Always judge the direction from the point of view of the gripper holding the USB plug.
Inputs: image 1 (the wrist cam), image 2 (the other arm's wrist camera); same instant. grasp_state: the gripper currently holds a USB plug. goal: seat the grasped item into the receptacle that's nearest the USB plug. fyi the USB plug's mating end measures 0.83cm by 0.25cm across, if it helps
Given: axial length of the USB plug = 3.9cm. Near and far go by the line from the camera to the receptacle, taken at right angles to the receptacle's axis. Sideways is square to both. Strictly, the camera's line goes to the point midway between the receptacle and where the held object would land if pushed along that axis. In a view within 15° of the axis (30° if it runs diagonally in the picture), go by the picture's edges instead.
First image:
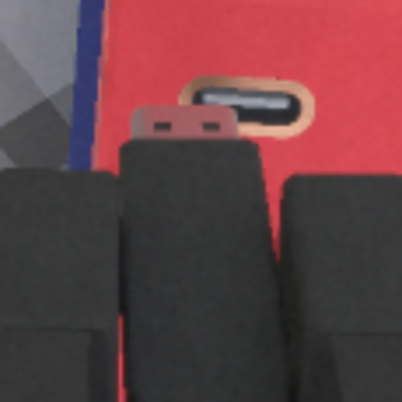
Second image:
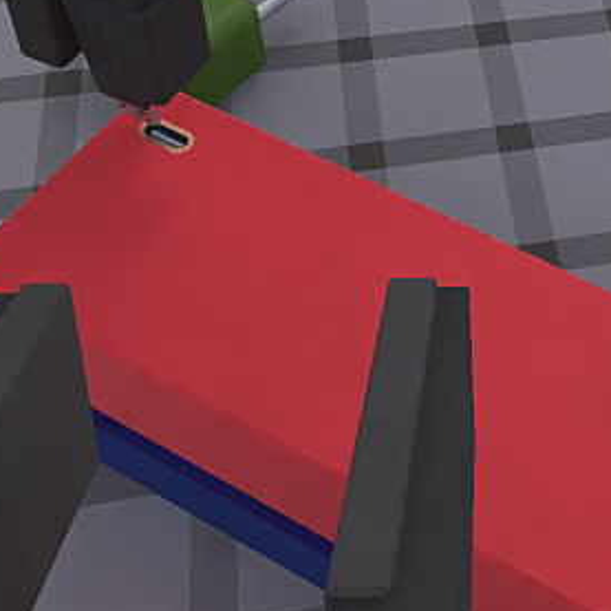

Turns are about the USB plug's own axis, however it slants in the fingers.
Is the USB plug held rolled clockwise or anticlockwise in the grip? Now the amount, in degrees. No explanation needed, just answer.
0°
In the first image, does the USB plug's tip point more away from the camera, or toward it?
away
